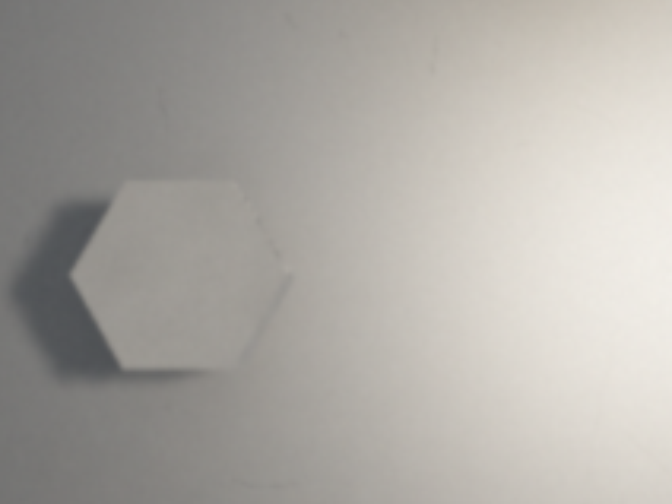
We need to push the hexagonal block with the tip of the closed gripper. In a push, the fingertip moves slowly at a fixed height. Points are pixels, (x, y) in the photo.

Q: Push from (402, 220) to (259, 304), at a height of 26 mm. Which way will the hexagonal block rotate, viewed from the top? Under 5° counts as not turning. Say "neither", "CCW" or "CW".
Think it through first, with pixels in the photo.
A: In the photo, it goes mostly left.
The center of mass is at (189, 277).
The push's line passes below the center of mass.
Pushing left, below the center of mass, turns it clockwise.
Answer: CW
